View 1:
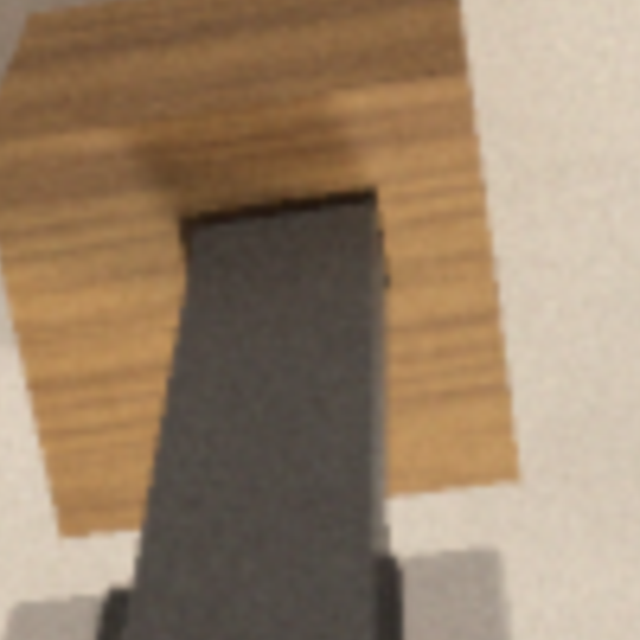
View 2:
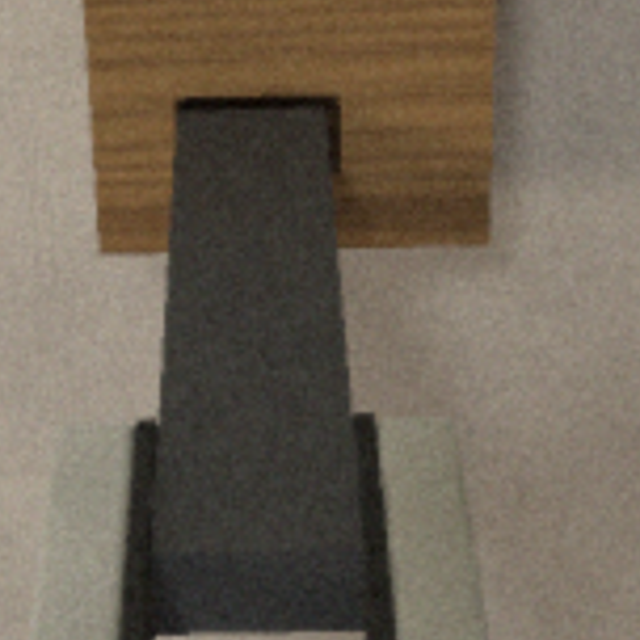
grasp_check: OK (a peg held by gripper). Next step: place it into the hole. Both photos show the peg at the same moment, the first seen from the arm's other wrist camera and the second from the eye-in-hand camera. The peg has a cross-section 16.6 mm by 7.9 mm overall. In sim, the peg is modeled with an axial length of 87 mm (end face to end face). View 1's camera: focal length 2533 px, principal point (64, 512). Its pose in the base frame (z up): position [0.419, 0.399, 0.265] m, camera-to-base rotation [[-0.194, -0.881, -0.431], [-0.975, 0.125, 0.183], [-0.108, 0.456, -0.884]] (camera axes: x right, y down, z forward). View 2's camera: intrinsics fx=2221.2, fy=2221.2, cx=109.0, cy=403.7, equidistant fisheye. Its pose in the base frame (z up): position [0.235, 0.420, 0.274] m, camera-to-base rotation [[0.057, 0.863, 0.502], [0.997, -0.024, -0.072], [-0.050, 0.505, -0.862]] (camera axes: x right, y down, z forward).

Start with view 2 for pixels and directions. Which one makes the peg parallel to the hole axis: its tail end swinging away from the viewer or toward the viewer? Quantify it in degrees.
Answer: 0°
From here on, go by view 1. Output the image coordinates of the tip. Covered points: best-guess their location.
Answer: (290, 255)
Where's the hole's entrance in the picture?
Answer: (283, 251)
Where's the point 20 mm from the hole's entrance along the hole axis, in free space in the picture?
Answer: (275, 336)
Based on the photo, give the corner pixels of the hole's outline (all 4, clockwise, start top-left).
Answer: (175, 216), (375, 186), (390, 286), (193, 314)
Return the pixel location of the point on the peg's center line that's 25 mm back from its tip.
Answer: (281, 363)
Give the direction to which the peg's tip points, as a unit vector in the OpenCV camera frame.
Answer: [0.11, -0.45, 0.89]
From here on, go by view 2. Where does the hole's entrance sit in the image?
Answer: (258, 136)
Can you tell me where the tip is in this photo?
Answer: (251, 141)
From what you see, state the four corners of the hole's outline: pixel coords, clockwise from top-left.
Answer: (173, 98), (339, 93), (340, 174), (177, 178)
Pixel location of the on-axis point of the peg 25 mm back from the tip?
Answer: (253, 240)
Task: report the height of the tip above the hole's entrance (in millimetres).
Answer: 1.4
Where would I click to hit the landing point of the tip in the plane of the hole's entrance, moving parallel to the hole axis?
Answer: (251, 137)
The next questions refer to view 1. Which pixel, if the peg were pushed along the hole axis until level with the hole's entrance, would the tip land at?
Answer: (291, 249)
